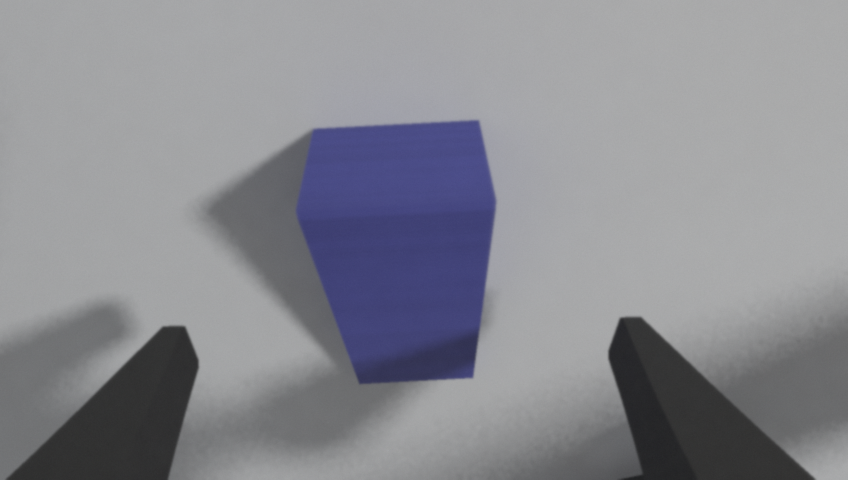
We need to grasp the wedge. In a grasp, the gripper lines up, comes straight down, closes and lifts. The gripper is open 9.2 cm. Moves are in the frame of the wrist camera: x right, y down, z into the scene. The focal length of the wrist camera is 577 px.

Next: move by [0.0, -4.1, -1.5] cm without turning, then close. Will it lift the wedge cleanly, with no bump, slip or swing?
Yes.

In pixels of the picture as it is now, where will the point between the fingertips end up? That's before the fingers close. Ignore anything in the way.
[403, 138]

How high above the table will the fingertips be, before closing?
1.1 cm
